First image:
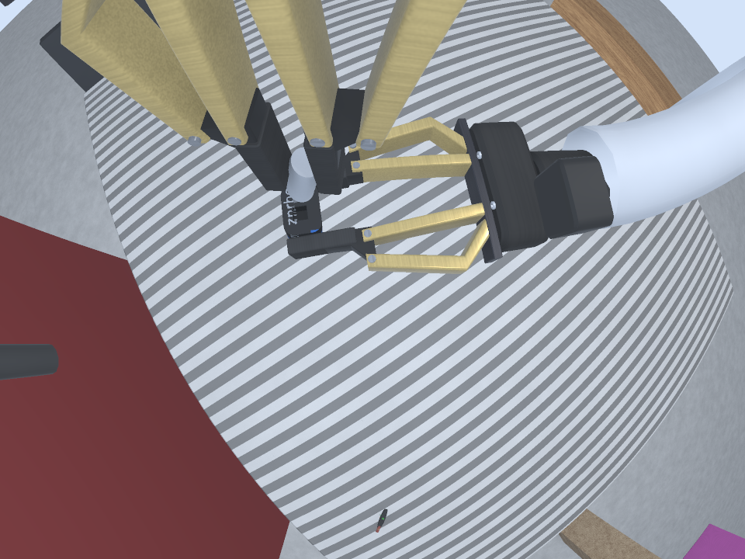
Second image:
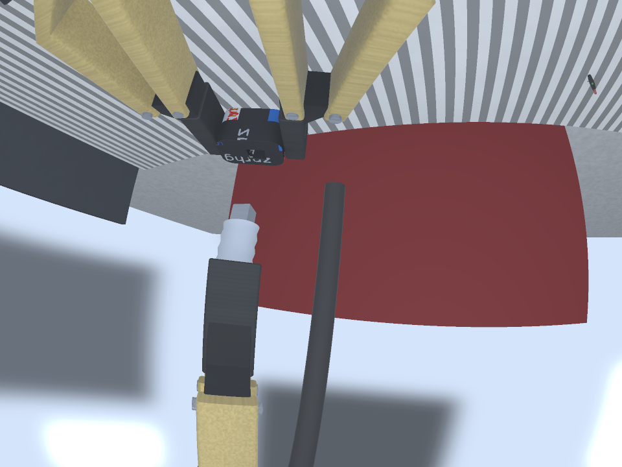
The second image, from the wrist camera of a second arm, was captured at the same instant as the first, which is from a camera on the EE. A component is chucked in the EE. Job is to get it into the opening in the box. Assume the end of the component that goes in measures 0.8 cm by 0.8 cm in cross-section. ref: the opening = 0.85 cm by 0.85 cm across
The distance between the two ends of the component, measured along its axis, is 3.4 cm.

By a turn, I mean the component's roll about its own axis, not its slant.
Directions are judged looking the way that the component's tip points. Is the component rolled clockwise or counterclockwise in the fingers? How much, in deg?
counterclockwise, 27°

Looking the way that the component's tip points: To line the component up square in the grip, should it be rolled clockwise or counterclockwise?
clockwise
